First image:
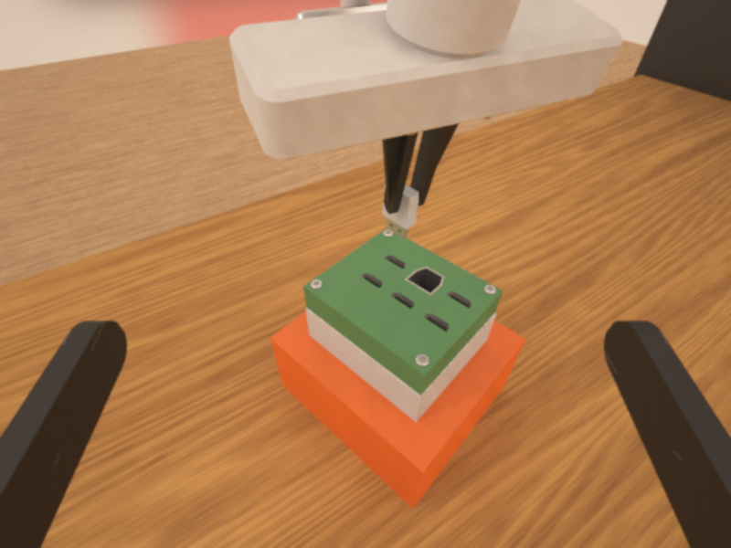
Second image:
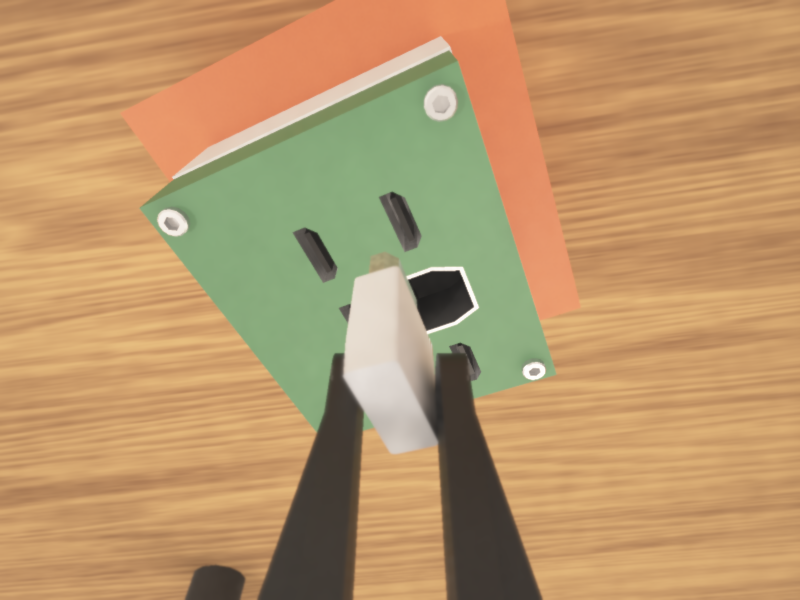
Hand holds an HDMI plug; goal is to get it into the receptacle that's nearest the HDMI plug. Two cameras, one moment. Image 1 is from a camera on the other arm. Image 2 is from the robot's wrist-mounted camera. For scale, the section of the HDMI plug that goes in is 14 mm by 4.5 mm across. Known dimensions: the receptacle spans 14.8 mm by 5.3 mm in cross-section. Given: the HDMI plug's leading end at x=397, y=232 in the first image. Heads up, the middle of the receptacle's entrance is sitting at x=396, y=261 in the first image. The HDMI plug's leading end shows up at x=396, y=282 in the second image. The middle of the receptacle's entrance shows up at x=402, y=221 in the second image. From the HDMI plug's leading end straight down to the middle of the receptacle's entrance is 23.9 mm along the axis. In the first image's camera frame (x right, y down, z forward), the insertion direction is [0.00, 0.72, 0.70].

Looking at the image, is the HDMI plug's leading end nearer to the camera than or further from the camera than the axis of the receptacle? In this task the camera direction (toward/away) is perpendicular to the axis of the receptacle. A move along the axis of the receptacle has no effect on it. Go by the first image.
nearer

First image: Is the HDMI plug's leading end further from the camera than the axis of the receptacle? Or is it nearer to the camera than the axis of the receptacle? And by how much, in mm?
nearer, 1.8 mm

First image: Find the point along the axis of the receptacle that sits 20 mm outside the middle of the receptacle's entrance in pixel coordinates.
x=398, y=235

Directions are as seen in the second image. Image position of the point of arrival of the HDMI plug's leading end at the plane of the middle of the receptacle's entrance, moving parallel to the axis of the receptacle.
x=396, y=226

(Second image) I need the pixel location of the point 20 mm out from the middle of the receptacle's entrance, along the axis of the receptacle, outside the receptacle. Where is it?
x=403, y=265

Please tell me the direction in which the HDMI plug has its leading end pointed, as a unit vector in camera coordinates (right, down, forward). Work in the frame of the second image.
[0.00, -0.60, 0.80]

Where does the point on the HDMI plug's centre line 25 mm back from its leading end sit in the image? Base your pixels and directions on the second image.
x=394, y=384

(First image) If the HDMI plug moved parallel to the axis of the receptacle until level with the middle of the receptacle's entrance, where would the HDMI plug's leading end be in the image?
x=395, y=263

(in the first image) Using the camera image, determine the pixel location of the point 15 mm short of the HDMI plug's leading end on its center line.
x=399, y=210

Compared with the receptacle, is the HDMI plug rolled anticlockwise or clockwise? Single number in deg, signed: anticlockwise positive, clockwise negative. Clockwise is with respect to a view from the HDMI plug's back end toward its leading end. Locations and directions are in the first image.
-3

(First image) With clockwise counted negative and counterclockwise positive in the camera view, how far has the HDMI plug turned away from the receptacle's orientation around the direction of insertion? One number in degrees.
-3°

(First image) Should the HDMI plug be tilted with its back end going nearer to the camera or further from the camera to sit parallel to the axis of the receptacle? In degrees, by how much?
further, 3°

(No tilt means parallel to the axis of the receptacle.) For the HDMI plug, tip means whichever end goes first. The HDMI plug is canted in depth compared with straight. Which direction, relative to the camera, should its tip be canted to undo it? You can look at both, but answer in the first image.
Toward the camera

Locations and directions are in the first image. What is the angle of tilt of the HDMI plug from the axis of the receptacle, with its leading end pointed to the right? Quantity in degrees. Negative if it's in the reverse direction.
-1
